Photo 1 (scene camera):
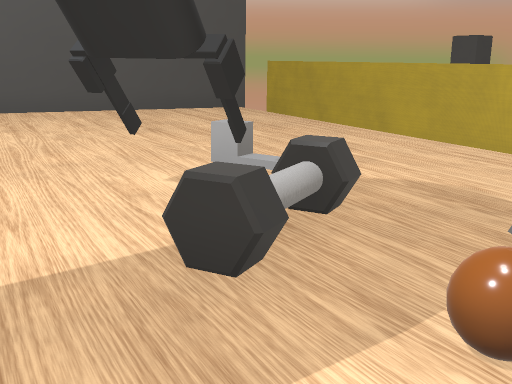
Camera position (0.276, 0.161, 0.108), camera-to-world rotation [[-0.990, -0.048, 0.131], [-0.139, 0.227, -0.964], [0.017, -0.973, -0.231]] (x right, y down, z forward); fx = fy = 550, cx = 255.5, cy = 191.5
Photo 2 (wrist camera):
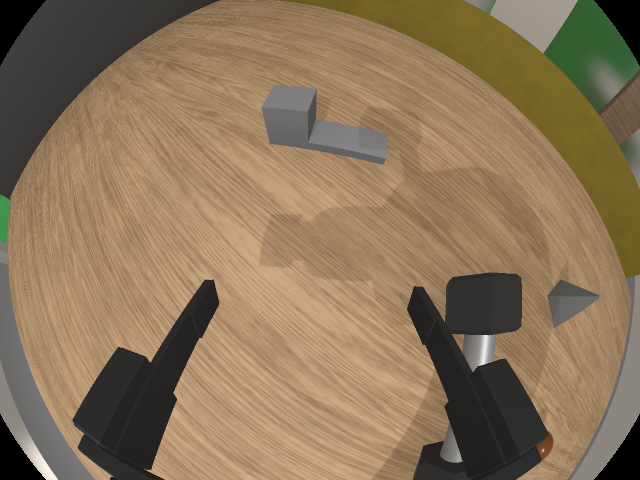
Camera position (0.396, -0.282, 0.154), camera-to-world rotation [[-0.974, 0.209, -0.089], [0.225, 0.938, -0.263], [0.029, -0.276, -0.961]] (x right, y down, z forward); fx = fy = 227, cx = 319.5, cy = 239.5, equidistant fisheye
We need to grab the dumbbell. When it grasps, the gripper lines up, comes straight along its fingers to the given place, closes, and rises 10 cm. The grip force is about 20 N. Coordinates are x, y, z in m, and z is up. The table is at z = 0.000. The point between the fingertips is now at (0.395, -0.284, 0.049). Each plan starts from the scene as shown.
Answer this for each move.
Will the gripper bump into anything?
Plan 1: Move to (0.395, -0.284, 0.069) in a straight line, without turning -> No
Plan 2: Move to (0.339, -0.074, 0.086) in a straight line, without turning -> No
